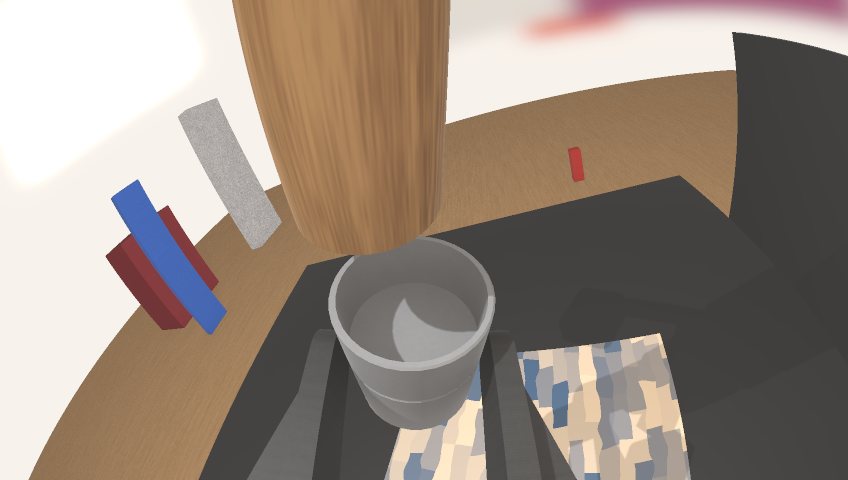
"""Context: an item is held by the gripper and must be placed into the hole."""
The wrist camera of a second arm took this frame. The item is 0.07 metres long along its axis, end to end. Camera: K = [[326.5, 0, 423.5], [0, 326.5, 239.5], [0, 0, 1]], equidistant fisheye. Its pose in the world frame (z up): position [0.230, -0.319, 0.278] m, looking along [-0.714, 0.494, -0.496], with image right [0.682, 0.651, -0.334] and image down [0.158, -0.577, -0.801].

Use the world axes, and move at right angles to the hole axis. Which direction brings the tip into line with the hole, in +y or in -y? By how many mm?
3 mm -y
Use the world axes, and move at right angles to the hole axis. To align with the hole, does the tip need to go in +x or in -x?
+x
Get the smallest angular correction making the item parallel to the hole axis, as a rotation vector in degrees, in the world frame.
[-3, -3, 2]
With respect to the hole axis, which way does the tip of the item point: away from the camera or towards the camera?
Away
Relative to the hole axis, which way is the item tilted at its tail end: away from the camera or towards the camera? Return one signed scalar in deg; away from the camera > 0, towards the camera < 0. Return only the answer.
-5
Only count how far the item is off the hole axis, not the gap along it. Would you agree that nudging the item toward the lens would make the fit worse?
No
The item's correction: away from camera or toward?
Toward the camera.
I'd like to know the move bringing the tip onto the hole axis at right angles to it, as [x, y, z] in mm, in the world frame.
[11.6, -2.7, -4.6]
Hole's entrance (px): (411, 292)
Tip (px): (366, 196)
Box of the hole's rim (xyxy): [335, 239, 488, 361]
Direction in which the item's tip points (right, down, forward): [0.00, 0.66, 0.75]
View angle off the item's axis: 50°
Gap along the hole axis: 14 mm
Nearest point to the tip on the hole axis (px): (408, 236)
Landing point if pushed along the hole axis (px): (374, 251)
